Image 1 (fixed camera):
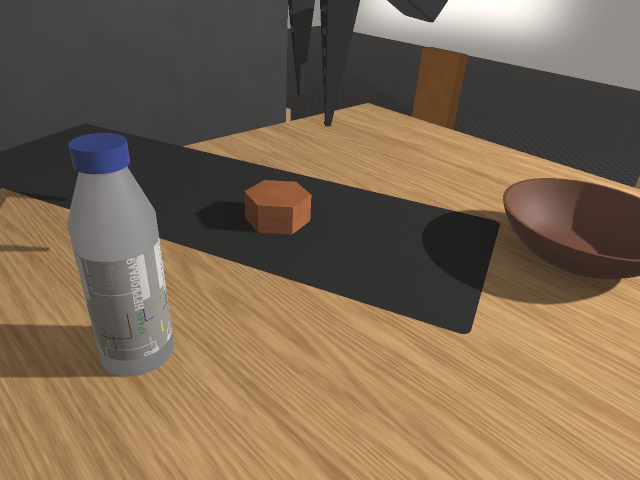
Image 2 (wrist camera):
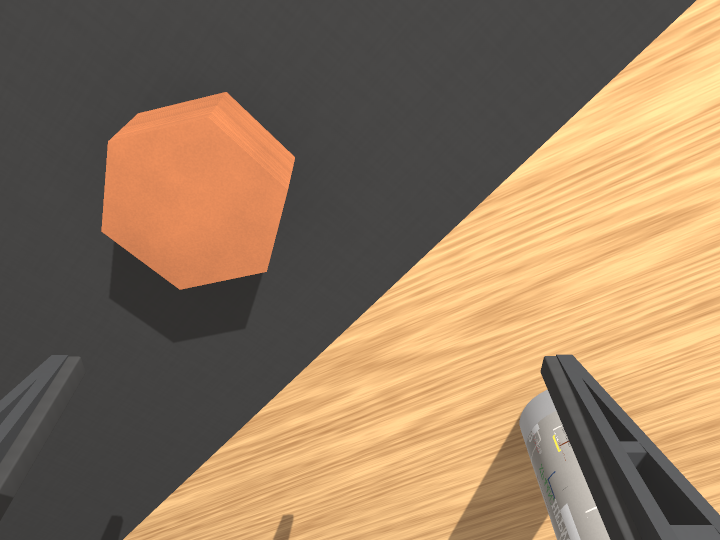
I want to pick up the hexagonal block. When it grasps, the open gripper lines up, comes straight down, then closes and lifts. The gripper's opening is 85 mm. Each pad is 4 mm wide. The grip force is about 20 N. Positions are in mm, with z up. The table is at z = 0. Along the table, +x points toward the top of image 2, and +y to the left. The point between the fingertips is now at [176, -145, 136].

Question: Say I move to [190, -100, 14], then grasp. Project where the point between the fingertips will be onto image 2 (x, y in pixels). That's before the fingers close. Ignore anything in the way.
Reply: [204, 103]

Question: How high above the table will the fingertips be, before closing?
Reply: 14 mm

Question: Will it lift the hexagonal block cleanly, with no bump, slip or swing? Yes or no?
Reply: No

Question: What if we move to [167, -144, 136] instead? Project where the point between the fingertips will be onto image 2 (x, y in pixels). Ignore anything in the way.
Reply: [313, 399]

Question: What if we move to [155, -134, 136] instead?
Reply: [265, 441]
